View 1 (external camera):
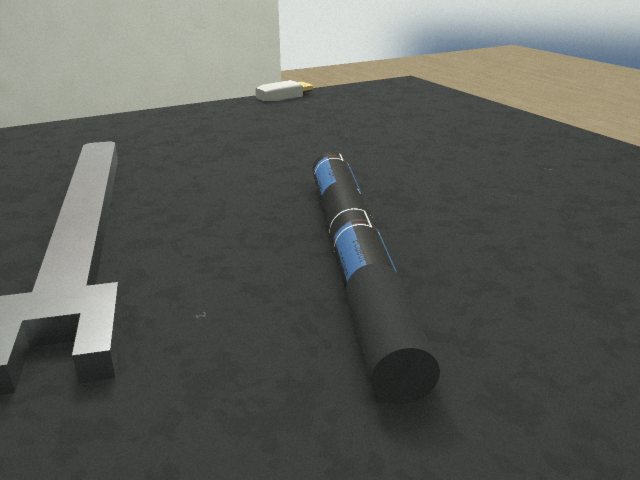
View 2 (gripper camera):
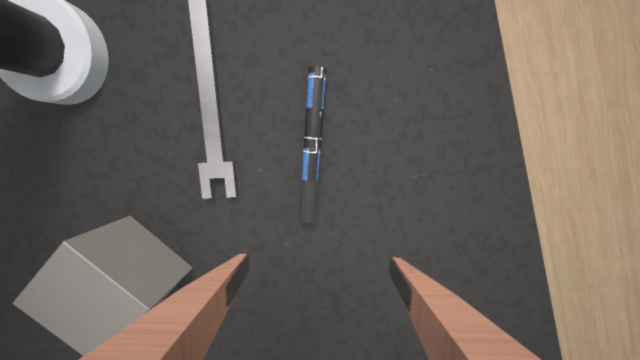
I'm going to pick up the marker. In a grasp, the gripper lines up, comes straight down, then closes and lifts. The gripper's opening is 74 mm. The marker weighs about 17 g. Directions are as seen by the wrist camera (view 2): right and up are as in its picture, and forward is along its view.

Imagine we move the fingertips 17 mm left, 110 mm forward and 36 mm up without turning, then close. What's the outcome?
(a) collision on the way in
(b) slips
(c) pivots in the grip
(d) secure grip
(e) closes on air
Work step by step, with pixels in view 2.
Open fingertips: (264, 187) and (340, 189)
Their height above the table: 5 mm
Way in: clear.
The fingers overlap it by 11 mm from their tips.
Width at the pads: 16 mm
Once gripped, the pads press on it about 5° from head-on.
Weight: about 17 g
Center of mass: (312, 148), 39 mm horizontally from the middle of where it's gripped
The pads can hold that.
Answer: d
